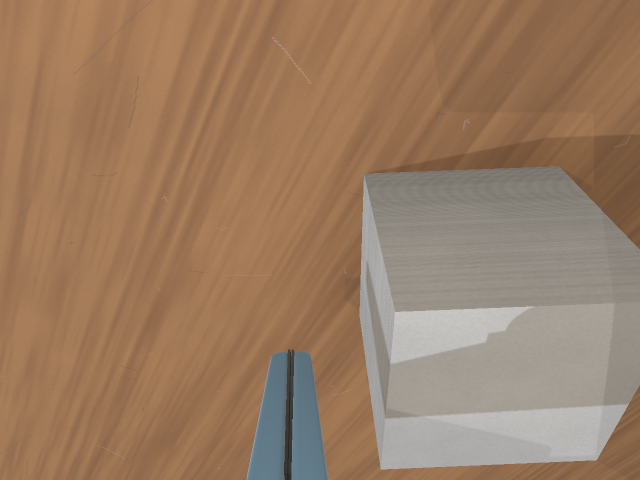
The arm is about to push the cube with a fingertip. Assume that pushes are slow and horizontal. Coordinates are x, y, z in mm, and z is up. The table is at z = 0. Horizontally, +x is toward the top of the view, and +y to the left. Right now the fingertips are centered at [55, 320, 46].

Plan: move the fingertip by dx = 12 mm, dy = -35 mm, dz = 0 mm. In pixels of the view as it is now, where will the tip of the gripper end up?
[432, 326]

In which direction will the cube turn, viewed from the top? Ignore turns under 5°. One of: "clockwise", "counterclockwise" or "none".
clockwise

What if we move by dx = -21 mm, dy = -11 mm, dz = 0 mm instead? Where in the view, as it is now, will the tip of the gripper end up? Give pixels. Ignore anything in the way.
[332, 408]

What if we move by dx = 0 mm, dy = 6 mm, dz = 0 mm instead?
[270, 362]

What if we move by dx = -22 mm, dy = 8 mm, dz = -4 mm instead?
[265, 401]

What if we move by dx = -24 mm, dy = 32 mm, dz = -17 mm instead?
[195, 371]
